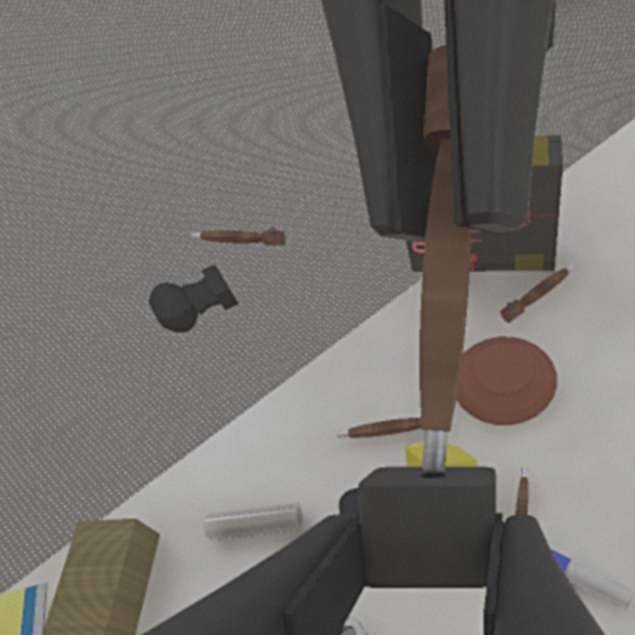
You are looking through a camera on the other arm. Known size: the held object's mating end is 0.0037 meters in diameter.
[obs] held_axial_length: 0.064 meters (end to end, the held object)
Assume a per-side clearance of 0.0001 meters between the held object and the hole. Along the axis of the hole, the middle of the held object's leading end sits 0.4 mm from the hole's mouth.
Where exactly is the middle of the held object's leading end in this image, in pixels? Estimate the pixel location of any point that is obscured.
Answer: (433, 470)
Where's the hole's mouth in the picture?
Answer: (432, 475)
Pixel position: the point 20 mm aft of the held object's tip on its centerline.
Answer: (442, 344)
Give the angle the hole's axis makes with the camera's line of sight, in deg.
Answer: 78°
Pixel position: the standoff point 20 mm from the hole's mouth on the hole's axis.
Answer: (429, 345)
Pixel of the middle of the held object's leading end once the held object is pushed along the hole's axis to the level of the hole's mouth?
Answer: (433, 473)
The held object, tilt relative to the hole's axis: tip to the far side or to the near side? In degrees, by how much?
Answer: near side, 7°
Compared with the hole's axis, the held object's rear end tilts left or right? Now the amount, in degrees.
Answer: right, 5°
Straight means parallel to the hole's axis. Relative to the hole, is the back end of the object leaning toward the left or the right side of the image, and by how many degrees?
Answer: Toward the right side, 5 degrees
